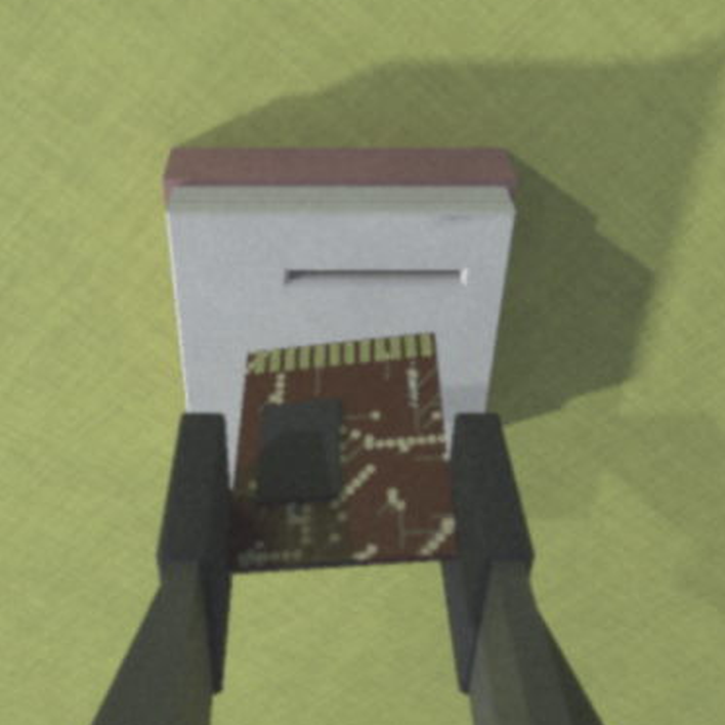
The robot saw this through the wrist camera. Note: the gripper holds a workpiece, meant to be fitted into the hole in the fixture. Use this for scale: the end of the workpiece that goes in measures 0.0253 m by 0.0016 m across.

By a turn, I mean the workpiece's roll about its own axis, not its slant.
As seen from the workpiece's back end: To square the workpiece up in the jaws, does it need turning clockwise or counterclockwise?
clockwise
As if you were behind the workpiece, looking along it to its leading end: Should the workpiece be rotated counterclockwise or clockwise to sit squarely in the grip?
clockwise
